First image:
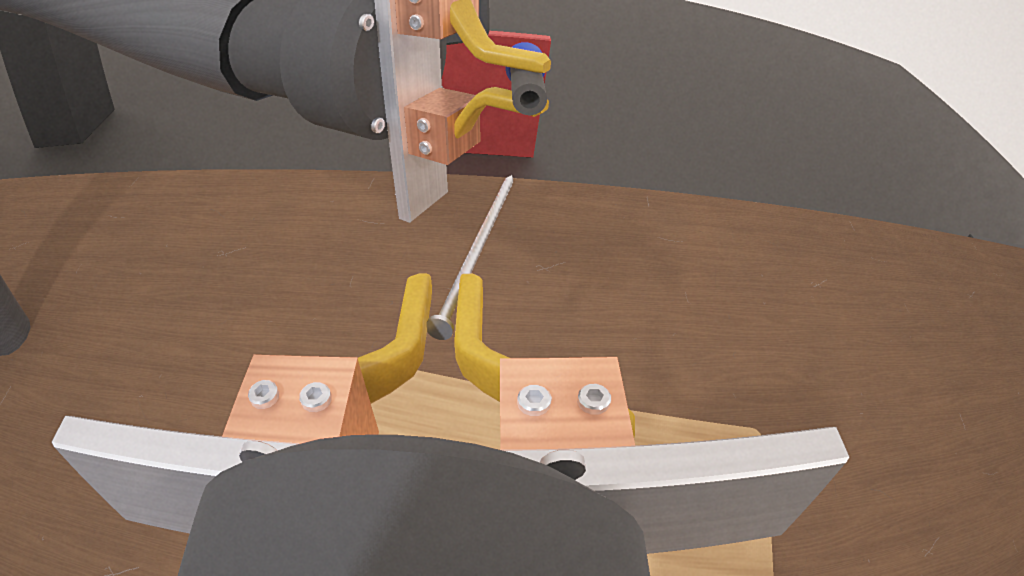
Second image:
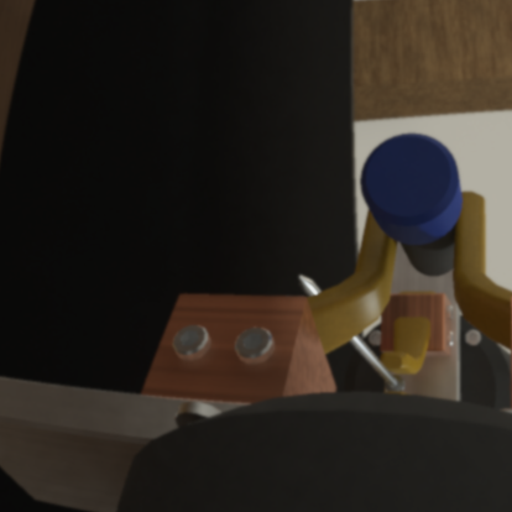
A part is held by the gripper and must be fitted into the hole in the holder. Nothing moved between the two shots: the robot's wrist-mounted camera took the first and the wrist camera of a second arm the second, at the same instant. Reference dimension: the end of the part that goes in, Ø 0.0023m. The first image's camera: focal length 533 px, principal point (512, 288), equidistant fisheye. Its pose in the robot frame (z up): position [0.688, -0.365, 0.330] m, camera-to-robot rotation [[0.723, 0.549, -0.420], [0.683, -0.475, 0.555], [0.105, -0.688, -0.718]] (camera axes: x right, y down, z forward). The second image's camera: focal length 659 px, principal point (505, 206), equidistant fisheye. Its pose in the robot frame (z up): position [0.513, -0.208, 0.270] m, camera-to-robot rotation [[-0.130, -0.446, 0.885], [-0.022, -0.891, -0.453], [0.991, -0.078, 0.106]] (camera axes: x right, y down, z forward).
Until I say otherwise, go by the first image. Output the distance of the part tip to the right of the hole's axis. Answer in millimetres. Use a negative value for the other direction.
-6.5
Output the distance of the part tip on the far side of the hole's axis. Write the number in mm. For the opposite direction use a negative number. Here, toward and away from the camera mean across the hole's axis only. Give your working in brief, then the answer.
The first image: leading end at (511, 176), hole at (529, 99)
The second image: leading end at (299, 276), hole at (434, 250)
Let g be the gap along the axis, d the offset away from the first image's camera, and s the offset to the right in the first image
s ≈ -6.5 mm
In the first image it looks 20.9 mm out along the axis: 0.38 g + 0.92 d + 0.05 s = 20.9
In the second image it looks -3.5 mm out along the axis: 0.28 g - 0.4 d - 0.87 s = -3.5
Solving: g = 0.2 mm, d = 23.0 mm
Final answer: 23.0
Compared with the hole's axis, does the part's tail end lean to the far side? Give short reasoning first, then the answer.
Leading end at (511, 176)
50 mm back along its center line: (464, 275)
If it were straight, that would be at (516, 298)
The difference has a component of 22.0 px to the near side
At about 3.57 px/mm, that's 22.0 / 3.57 = 6.2 mm
Its tail end leans asin(6.2 / 50) = 7° that way, so its leading end points to the far side
Final answer: No
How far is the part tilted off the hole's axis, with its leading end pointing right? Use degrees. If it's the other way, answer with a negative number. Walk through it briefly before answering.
Leading end at (511, 176)
50 mm back along its center line: (464, 275)
If it were straight, that would be at (516, 298)
The difference has a component of 49.2 px left
At about 4.81 px/mm, that's 49.2 / 4.81 = 10.2 mm
Its tail end leans asin(10.2 / 50) = 12° that way, so its leading end points right
Final answer: 12
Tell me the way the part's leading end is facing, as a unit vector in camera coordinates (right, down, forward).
[0.19, -0.58, 0.79]
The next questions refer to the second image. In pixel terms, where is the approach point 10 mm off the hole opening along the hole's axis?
(439, 264)
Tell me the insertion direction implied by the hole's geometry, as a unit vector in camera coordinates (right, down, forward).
[0.01, -0.32, -0.95]
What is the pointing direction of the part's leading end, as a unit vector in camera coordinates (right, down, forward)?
[-0.10, -0.52, -0.85]
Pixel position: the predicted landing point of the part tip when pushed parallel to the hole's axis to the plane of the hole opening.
(299, 275)
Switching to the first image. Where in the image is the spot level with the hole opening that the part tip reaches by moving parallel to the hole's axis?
(511, 175)
